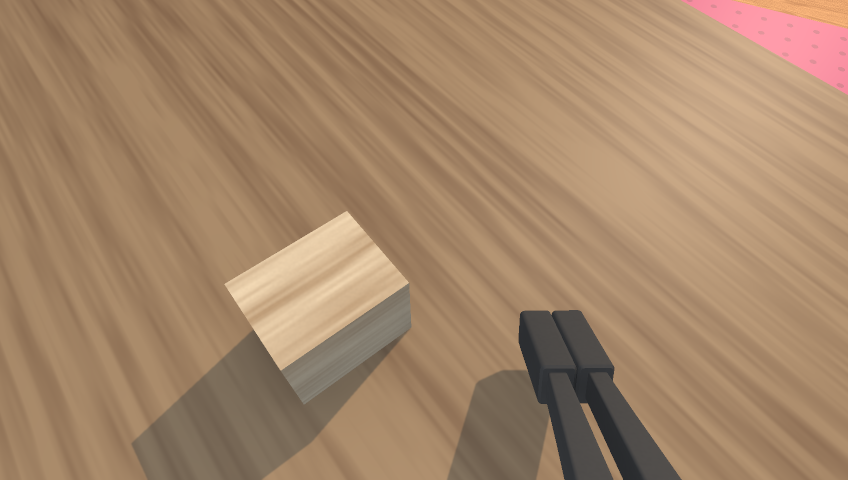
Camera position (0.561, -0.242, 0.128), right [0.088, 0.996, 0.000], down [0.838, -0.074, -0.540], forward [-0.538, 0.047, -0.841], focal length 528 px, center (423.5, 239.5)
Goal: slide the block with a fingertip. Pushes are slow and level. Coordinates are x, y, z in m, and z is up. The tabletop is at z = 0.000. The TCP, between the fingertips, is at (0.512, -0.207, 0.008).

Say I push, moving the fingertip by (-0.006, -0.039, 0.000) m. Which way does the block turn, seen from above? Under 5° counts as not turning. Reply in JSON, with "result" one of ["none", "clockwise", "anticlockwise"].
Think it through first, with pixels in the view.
The push goes from (549, 326) to (386, 316).
In the view, it goes mostly left.
The center of mass is at (325, 307). Projected to the push's height, it's at (328, 314).
The push's line passes through the center of mass.
Pushing left, through the center of mass, slides it with almost no turn.
Answer: {"result": "none"}
